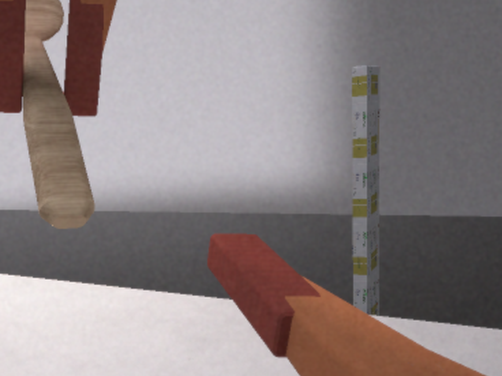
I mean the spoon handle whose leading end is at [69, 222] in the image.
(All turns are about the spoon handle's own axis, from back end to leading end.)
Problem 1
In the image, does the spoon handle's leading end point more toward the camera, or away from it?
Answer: toward

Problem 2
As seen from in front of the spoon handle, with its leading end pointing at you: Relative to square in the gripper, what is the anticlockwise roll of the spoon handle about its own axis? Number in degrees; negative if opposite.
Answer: -4
